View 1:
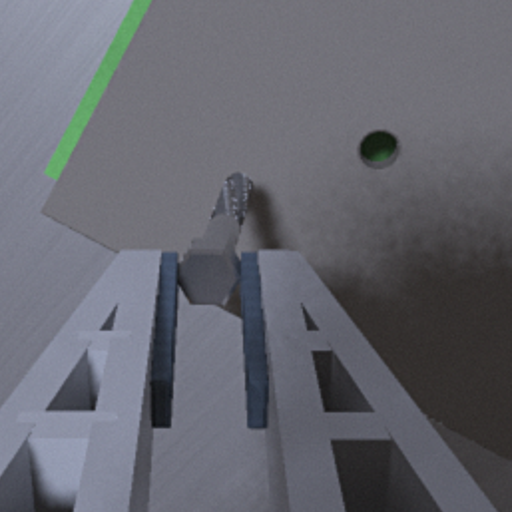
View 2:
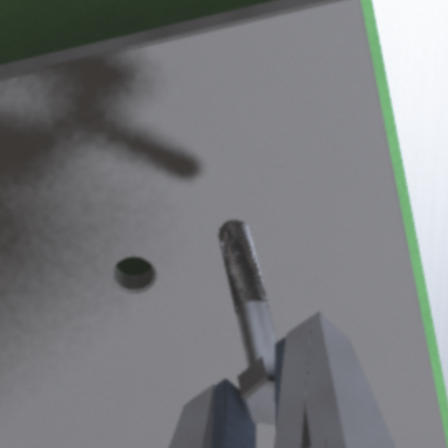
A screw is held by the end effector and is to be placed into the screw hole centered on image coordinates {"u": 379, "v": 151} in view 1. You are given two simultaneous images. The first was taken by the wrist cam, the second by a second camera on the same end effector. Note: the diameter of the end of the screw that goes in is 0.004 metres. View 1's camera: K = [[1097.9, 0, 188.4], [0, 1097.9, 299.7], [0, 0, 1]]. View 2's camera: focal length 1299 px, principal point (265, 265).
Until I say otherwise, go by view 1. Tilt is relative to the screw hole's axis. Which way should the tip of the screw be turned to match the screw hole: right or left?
Left
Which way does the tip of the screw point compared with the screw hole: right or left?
Right
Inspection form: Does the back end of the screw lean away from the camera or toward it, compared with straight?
The back end leans 3° toward the camera.
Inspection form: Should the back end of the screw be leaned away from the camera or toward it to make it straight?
The back end should be leaned 3° away from the camera.
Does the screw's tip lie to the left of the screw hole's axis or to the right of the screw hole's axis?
Left
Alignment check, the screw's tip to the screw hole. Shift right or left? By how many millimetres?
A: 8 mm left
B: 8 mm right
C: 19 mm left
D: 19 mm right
D
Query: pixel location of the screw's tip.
(238, 186)
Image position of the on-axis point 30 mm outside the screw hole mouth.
(402, 232)
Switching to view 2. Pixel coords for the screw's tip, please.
(233, 232)
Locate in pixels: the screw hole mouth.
(133, 275)
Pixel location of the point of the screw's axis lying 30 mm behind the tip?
(270, 385)
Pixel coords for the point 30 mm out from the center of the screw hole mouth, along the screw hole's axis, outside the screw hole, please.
(128, 422)
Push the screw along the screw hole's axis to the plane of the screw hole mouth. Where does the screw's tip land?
(229, 184)
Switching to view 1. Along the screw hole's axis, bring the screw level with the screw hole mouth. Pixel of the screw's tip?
(241, 159)
